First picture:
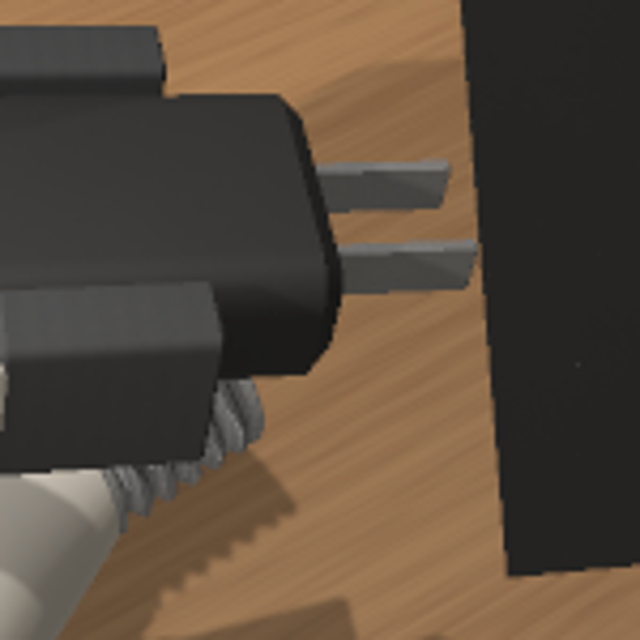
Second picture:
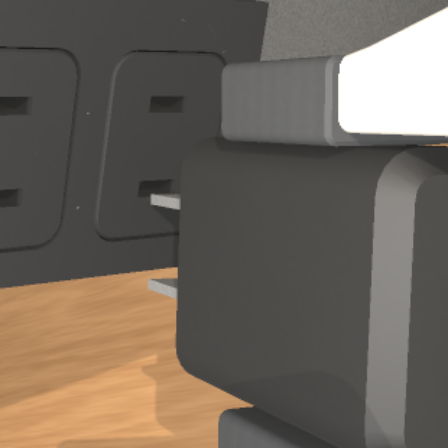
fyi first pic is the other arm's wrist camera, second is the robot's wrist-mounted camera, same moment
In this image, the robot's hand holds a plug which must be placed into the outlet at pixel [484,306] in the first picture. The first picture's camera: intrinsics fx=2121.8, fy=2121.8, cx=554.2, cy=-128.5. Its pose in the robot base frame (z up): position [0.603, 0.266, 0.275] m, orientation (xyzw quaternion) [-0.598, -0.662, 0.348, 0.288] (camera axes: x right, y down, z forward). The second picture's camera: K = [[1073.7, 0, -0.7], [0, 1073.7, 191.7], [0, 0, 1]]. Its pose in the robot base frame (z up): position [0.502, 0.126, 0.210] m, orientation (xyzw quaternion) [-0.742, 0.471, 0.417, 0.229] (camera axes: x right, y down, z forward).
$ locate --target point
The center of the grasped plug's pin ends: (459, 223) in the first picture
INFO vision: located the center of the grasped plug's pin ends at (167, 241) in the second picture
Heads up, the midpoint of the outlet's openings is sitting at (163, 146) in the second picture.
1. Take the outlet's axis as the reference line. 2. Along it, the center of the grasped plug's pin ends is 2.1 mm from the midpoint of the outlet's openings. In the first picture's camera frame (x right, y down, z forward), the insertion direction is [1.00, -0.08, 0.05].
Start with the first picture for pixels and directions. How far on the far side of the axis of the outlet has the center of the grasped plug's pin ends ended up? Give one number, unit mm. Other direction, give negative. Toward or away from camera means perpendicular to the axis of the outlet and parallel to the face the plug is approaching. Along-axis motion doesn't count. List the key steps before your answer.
The first picture: tip at (459, 223), outlet at (484, 306)
The second picture: tip at (167, 241), outlet at (163, 146)
Let g be the gap along the axis, d the offset away from the first picture's camera, and s the offset downward in the first picture
s ≈ -9.1 mm
In the first picture it looks 2.1 mm out along the axis: 1.0 g = 2.1
In the second picture it looks 5.3 mm out along the axis: 0.69 g + 0.64 d + 0.34 s = 5.3
Solving: g = 2.1 mm, d = 10.9 mm
Answer: 10.9
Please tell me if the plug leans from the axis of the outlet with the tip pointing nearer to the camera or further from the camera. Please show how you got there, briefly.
If it were straight, the plug would be seen about 90° from end-on
It's seen about 72° from end-on
Its back end leans 90 - 72 = 18° nearer to the camera, so its tip points further from the camera
Answer: further
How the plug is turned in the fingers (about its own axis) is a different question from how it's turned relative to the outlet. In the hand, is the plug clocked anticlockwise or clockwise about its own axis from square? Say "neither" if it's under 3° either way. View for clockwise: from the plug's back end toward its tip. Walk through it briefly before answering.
Across its tip, its midline runs from (444, 180) to (474, 269)
Square in the fingers, that would run from (444, 181) to (474, 268)
So it's rolled about 2° clockwise
Answer: neither
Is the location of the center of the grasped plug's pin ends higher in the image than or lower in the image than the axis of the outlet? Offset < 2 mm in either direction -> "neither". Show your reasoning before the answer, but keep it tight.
Tip at (459, 223), outlet at (484, 306)
Gap along the axis ≈ 2.1 mm
Pushed straight in, it lands at (477, 222)
Its miss has a component of 84.0 px toward the top of the picture
Scale that way ≈ 9.19 px/mm
Offset = 84.0 / 9.19 = 9.1 mm
Answer: higher
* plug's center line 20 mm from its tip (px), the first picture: (286, 230)
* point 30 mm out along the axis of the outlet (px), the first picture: (204, 331)
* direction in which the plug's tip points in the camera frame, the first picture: [0.93, 0.02, 0.36]
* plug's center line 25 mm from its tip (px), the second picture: (257, 263)
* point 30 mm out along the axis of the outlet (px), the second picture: (321, 199)
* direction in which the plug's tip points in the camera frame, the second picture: [-0.31, -0.07, 0.95]
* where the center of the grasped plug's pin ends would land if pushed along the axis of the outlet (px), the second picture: (158, 236)
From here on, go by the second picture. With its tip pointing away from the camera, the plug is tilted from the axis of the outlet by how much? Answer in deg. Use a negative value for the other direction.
18
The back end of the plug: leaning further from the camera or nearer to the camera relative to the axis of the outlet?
nearer
